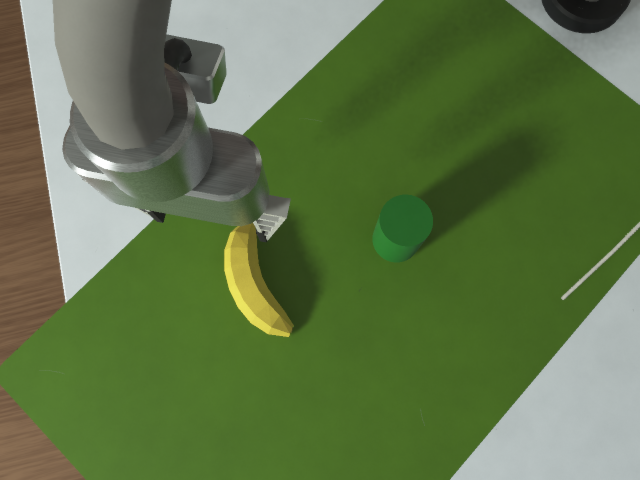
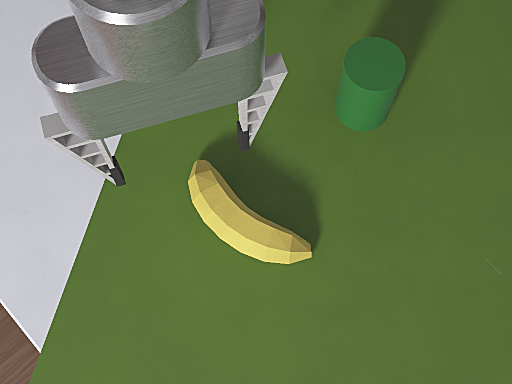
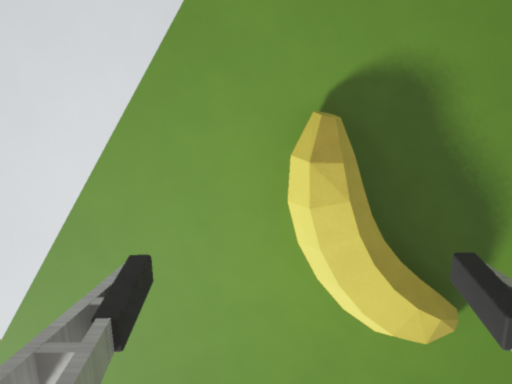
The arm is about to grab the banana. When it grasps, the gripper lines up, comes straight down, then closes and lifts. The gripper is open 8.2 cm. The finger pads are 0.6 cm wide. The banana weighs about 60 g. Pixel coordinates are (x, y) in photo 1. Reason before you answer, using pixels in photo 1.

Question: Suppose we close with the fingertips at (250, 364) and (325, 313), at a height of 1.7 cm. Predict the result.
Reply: Way in: clear.
Between the pads: nothing. They close 0.8 cm to the side of it.
Answer: The fingers miss it, and close on air.
